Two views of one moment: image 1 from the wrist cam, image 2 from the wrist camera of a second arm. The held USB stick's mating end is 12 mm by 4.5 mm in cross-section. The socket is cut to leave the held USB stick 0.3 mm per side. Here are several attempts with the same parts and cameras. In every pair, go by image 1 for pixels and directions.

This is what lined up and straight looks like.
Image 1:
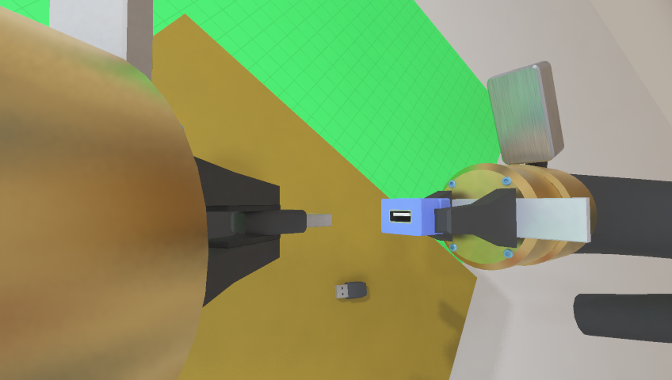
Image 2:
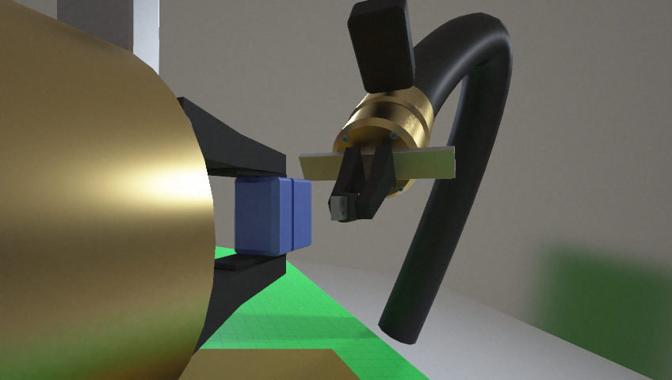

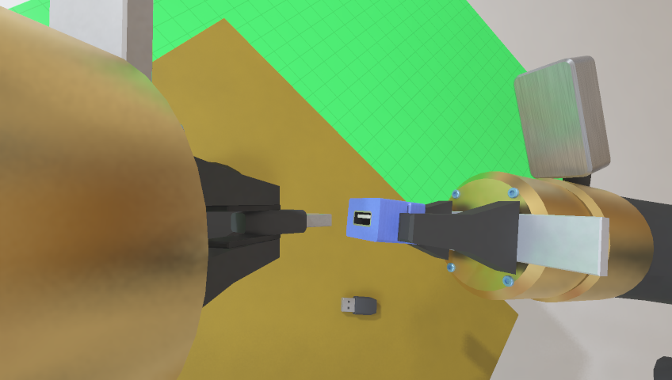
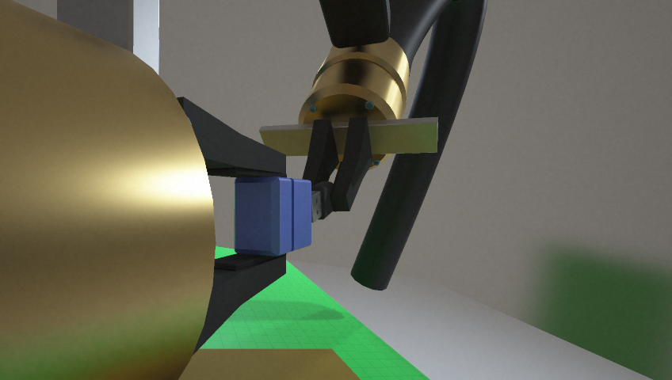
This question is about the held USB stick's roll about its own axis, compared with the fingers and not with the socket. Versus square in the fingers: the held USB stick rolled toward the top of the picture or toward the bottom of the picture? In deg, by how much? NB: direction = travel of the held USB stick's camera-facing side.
0°
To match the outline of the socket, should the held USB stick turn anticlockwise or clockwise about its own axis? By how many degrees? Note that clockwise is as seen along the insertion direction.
clockwise, 1°
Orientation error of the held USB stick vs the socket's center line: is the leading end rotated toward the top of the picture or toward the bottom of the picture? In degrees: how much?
up, 6°
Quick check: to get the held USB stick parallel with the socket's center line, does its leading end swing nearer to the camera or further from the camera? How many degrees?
nearer, 11°
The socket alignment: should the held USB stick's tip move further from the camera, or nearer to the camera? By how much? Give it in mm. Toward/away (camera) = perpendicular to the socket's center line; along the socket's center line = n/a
0 mm

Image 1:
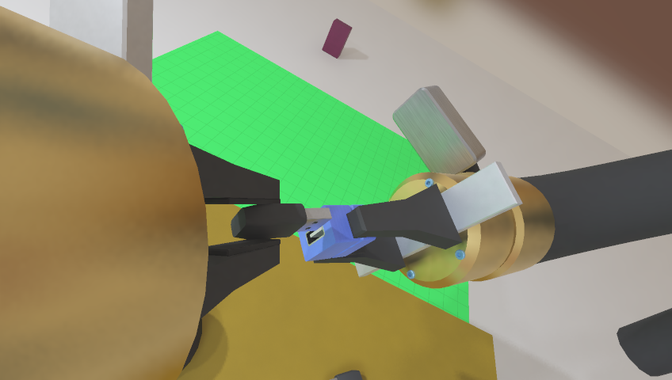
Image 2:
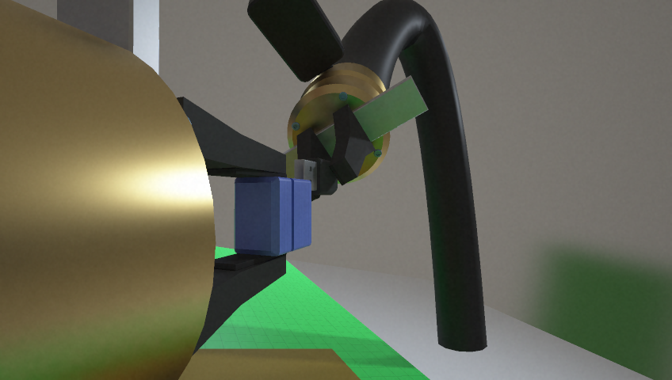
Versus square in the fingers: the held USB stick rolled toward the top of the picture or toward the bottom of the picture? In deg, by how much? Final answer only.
up, 26°
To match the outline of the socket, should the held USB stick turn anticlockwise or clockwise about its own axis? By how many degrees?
0°
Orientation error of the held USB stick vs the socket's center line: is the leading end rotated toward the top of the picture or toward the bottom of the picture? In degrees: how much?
0°
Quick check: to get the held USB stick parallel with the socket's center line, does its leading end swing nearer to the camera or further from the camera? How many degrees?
0°
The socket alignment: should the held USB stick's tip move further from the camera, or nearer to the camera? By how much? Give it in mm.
further, 13 mm

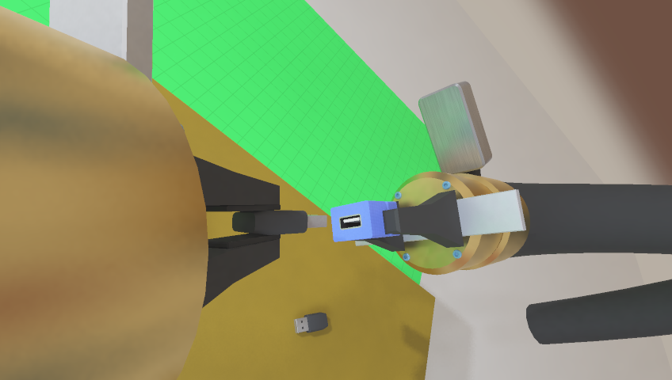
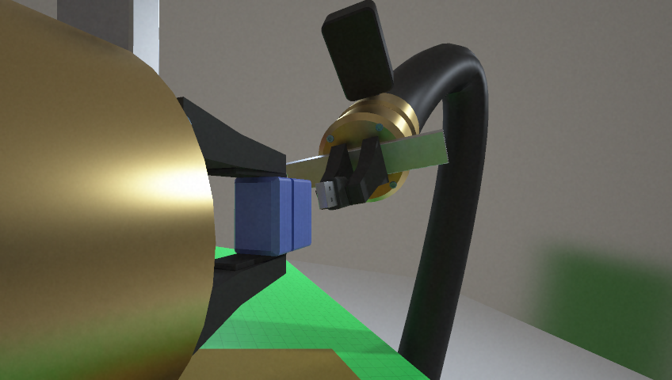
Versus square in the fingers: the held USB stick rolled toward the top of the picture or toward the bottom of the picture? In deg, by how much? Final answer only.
0°
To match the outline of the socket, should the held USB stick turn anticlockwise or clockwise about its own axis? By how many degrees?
anticlockwise, 9°
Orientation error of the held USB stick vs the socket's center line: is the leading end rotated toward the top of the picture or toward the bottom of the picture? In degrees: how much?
0°
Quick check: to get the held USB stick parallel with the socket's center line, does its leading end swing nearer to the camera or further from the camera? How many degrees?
nearer, 4°
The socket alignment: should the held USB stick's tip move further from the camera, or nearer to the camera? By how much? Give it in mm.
further, 6 mm
